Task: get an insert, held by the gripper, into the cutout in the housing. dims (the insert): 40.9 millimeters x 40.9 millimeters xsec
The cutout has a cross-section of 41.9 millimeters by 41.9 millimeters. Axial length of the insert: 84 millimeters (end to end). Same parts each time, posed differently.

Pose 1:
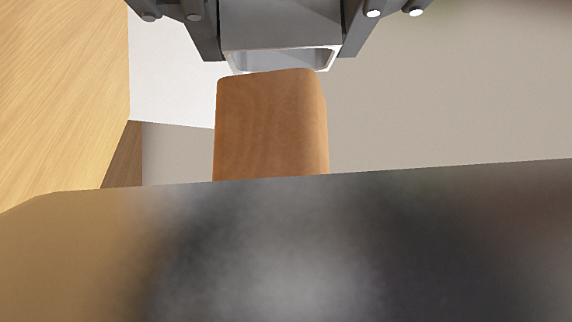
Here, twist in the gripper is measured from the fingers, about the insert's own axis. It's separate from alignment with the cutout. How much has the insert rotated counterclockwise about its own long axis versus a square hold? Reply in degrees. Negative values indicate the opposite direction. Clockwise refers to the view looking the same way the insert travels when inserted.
14
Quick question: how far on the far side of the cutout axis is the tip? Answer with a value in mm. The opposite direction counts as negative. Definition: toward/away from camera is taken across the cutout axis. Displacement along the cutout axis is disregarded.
-3.5
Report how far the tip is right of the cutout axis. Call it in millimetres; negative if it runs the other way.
-3.8
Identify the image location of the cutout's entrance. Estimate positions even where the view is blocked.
x=281, y=62
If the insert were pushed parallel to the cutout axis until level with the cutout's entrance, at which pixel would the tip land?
x=272, y=60
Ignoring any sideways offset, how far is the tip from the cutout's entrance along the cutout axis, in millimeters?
14.7 mm

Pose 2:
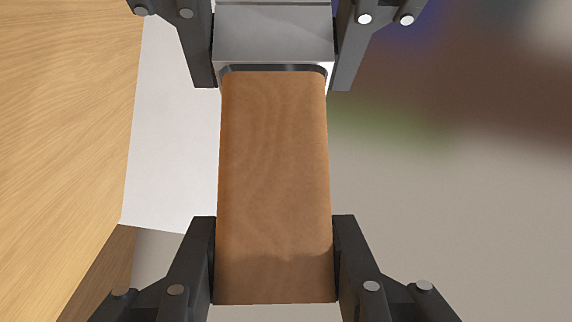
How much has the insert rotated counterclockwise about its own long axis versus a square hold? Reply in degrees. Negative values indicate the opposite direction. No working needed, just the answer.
0
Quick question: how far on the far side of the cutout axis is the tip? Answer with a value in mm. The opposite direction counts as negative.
0.0
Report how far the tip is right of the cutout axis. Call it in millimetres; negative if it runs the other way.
0.0
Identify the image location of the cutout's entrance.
x=273, y=89
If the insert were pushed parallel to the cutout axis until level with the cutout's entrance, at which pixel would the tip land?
x=273, y=89
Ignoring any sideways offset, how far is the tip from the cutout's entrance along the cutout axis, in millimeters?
2.4 mm

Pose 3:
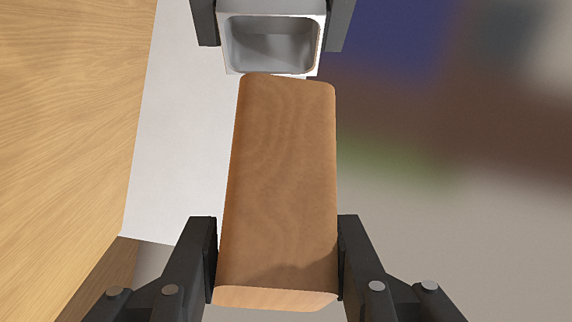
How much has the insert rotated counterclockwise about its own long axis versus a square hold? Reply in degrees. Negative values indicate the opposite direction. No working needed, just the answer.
-8
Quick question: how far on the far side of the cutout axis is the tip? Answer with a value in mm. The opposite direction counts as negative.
4.0
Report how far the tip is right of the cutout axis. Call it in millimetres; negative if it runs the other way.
5.5
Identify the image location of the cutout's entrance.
x=271, y=47
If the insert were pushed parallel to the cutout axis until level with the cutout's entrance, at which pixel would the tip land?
x=282, y=53
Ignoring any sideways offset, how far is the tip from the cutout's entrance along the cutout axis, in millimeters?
28.4 mm

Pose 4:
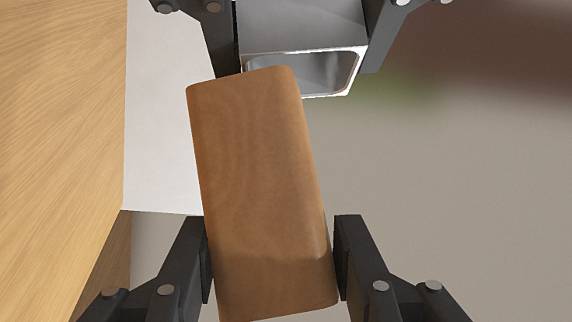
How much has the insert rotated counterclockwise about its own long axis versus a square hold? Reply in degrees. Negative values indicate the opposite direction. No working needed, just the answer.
10
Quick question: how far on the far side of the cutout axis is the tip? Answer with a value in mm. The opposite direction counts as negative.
-0.4
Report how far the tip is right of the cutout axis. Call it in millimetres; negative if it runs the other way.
-22.4
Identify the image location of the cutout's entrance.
x=300, y=77
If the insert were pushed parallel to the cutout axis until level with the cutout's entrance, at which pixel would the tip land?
x=246, y=82
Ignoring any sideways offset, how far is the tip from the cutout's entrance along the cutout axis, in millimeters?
3.4 mm

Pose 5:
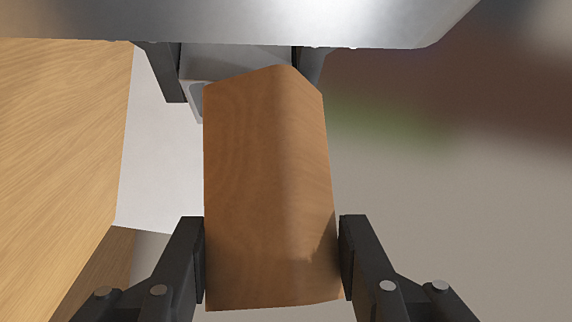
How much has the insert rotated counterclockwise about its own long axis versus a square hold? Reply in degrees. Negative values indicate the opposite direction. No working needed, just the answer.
27
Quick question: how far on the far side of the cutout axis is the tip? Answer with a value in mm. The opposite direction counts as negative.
-19.0
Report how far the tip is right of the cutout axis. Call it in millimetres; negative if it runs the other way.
10.8
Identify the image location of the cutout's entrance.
x=239, y=104
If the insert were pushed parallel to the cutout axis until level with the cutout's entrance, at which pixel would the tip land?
x=264, y=86
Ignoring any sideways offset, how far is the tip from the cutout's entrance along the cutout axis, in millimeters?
3.2 mm

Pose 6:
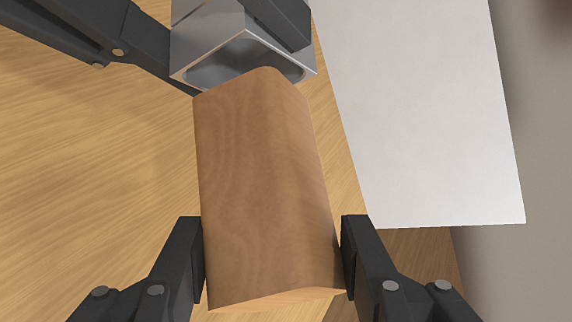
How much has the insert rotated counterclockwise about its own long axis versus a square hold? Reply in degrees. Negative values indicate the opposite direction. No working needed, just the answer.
29
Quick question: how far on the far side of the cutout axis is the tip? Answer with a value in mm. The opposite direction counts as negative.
1.9
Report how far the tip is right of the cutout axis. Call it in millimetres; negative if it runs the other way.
2.5
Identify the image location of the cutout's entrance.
x=245, y=76
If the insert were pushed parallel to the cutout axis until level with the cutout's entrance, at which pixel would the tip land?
x=250, y=78
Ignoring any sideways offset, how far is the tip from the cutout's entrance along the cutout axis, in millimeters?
12.4 mm
